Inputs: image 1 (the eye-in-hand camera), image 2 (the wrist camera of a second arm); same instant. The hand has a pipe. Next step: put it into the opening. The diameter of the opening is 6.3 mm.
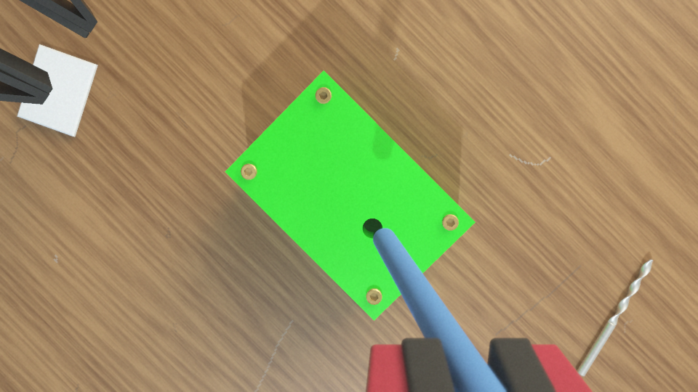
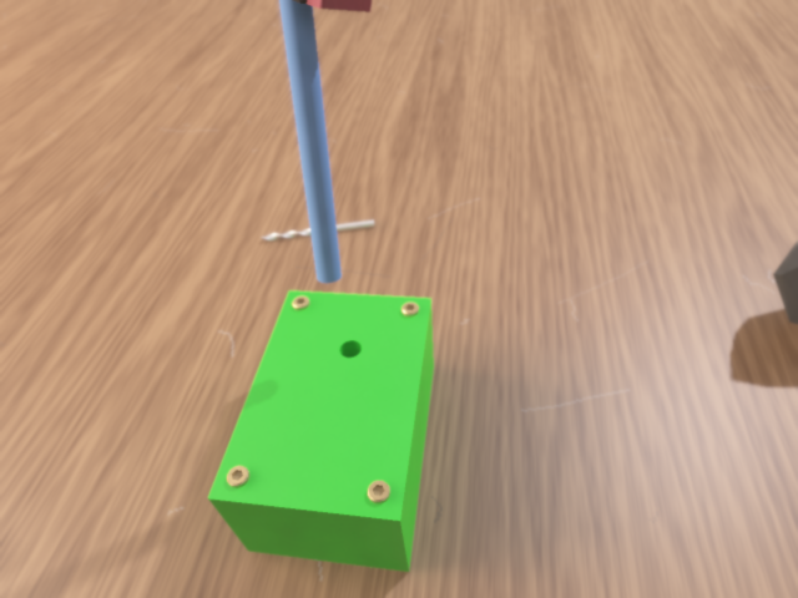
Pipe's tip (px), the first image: [384, 239]
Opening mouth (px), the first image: [372, 228]
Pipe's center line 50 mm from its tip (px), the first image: [438, 326]
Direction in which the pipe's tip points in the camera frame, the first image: [-0.12, -0.22, 0.97]
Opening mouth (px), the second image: [350, 349]
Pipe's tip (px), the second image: [329, 276]
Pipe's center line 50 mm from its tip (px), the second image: [302, 56]
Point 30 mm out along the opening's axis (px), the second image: [333, 269]
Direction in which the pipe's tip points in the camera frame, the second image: [0.04, 0.84, 0.54]
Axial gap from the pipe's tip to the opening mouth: 25 mm
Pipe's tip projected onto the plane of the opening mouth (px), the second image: [344, 342]
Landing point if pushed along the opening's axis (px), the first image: [382, 228]
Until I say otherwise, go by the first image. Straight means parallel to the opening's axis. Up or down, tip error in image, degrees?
Up 10°
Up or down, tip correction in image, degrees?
Down 10°
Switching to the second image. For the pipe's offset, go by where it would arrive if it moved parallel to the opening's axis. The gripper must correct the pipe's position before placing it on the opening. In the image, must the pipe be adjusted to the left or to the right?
To the right
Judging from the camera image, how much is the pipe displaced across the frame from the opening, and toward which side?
1 mm toward the left
